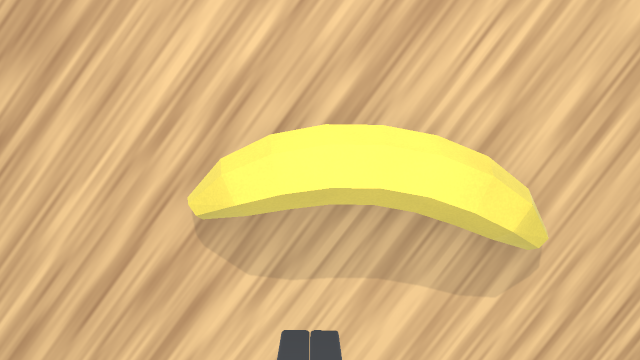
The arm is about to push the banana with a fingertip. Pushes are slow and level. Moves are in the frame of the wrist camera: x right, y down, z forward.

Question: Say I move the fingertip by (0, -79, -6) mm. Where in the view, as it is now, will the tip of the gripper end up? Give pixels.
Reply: (309, 113)

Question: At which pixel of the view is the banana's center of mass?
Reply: (375, 179)

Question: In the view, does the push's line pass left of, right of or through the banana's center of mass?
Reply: Left of it

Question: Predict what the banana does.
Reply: It slides, and turns clockwise by about 35° (seen from above).
